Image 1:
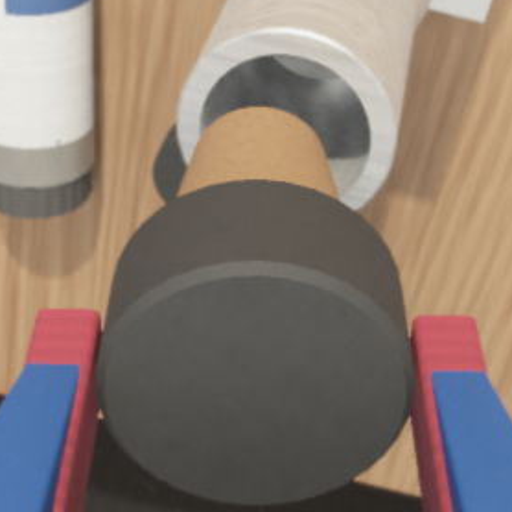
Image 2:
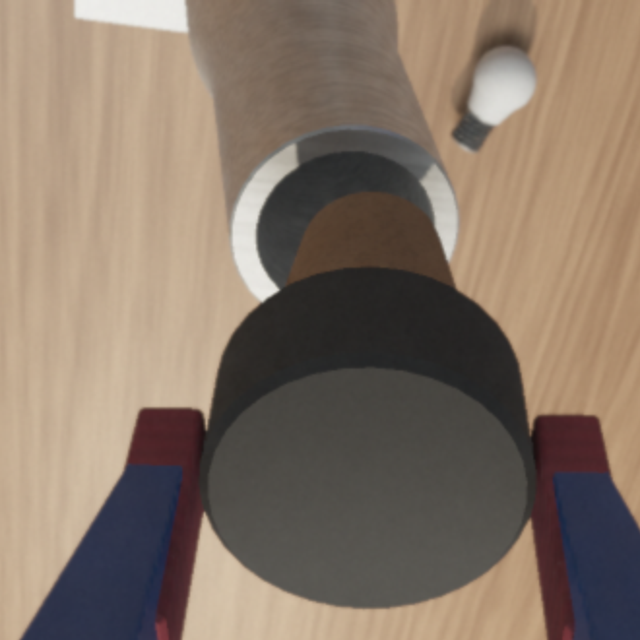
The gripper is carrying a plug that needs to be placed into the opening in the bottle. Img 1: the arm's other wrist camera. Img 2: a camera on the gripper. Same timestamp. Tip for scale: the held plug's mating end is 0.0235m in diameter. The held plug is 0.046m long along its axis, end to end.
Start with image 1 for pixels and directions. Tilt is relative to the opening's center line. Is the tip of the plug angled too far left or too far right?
Too far left

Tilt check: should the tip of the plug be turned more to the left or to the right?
right

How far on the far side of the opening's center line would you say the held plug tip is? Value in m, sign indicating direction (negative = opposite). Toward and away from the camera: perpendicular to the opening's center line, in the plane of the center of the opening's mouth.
0.0017
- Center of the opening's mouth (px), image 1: (284,136)
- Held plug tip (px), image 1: (258,168)
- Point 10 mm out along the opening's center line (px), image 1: (273,171)
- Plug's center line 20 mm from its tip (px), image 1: (257,253)
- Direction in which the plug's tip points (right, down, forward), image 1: [0.01, -0.64, 0.77]
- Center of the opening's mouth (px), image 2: (346,234)
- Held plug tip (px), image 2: (371,256)
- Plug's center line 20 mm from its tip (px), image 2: (370,345)
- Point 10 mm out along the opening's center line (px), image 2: (356,275)
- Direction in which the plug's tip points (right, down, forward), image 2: [0.01, -0.64, 0.77]
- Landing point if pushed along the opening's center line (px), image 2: (363,226)
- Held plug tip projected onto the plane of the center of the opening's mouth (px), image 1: (267,142)

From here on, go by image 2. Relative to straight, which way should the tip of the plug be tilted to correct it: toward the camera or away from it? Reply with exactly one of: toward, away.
toward

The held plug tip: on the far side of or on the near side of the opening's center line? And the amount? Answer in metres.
0.0006 m to the near side
